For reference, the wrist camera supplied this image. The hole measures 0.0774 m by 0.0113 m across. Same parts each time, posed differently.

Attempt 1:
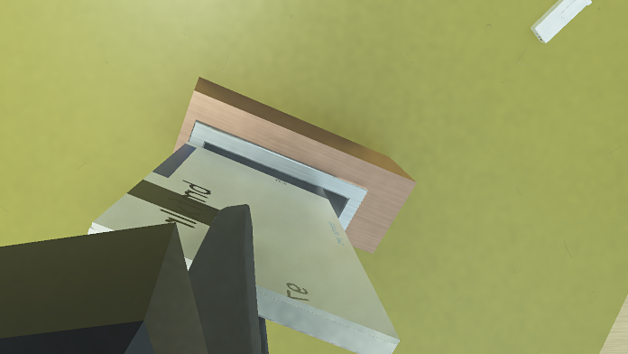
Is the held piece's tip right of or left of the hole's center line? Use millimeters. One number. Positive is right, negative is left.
-8.3
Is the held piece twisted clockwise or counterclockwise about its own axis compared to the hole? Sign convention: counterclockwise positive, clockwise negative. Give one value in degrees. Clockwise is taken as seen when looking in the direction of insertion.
0.4
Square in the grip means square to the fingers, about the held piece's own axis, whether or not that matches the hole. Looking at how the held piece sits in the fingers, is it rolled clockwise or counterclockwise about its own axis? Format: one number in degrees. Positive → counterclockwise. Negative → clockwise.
-30.2
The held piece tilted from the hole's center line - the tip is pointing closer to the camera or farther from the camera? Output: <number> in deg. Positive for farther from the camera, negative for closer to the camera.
8.3
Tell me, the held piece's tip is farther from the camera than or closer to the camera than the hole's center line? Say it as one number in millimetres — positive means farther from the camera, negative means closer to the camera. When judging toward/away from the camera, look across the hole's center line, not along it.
-6.3
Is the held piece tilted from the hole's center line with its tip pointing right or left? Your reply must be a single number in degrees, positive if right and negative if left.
2.6
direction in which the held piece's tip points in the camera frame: [0.04, -0.37, 0.93]

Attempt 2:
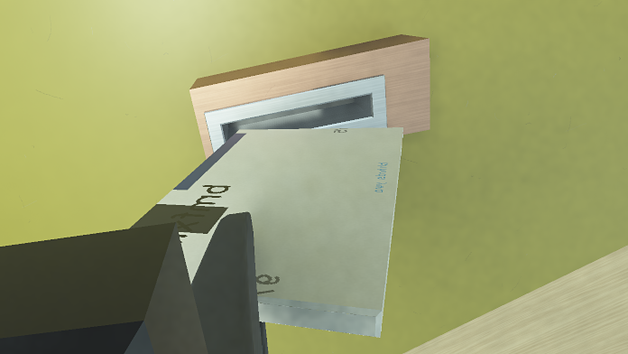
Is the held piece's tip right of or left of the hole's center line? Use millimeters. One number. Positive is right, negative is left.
5.6
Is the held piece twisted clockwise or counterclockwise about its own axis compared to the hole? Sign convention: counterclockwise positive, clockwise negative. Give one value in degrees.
-5.6
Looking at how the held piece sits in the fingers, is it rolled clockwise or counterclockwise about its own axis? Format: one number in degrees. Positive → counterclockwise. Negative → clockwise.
-3.0
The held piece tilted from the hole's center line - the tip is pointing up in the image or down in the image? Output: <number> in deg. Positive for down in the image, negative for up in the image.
-4.2
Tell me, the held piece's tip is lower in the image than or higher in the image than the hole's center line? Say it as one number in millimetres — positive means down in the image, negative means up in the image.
-0.7
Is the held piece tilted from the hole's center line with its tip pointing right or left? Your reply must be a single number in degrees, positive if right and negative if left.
18.6
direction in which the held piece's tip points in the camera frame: [0.32, -0.51, 0.80]

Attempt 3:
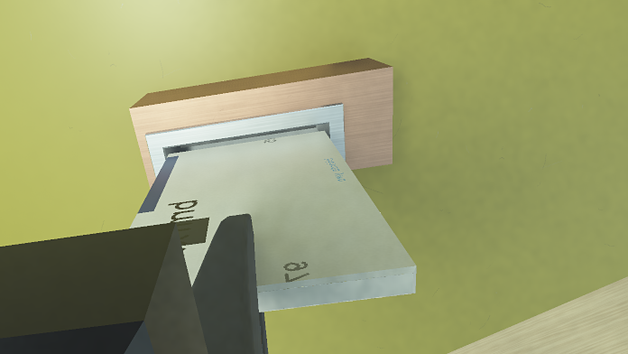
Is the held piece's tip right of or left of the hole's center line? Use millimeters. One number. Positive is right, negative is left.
0.0
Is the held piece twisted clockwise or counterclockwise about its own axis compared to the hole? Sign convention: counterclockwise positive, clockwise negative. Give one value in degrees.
0.0
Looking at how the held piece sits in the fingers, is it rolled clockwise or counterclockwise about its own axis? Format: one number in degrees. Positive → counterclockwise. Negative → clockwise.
0.0
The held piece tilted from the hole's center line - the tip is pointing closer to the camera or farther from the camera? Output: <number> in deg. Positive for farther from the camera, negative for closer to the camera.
0.0
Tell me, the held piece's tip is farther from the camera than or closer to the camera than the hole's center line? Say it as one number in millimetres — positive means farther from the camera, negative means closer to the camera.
0.0
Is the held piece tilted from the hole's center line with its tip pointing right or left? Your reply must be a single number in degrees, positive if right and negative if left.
0.0
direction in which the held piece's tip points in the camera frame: [0.00, -0.47, 0.88]

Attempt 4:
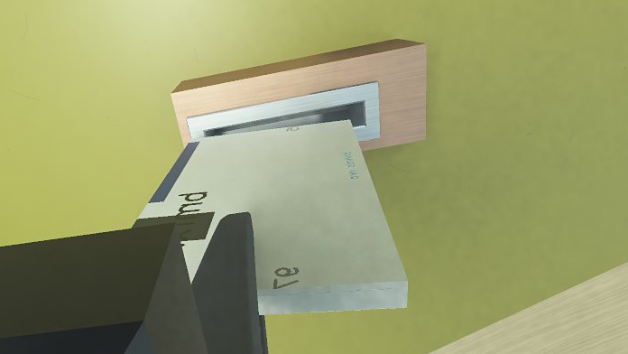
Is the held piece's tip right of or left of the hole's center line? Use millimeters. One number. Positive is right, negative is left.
-8.2
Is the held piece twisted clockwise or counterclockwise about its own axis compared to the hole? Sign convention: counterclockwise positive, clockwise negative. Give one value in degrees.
-1.8
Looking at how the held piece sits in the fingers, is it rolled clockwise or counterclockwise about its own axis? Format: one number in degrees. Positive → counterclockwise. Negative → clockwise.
-0.1
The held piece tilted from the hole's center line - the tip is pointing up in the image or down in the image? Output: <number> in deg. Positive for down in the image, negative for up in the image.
-3.3
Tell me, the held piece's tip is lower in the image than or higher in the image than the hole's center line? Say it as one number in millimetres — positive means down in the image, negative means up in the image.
0.4
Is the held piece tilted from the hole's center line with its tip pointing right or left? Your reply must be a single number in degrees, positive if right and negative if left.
6.1
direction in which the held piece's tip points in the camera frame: [0.11, -0.52, 0.85]

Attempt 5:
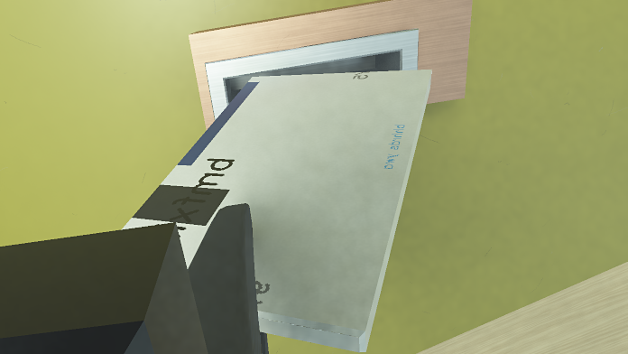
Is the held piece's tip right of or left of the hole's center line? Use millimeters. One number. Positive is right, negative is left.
7.5
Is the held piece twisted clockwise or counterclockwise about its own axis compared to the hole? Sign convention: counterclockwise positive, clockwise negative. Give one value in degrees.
0.0
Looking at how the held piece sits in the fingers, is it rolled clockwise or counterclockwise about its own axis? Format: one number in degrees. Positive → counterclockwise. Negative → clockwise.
-3.0
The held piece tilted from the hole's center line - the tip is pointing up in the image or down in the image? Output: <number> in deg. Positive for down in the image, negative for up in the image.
-16.9
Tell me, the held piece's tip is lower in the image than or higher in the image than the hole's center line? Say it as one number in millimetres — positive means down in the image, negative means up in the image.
-1.2
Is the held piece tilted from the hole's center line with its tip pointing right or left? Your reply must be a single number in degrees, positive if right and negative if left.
22.0
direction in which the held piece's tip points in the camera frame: [0.37, -0.67, 0.64]
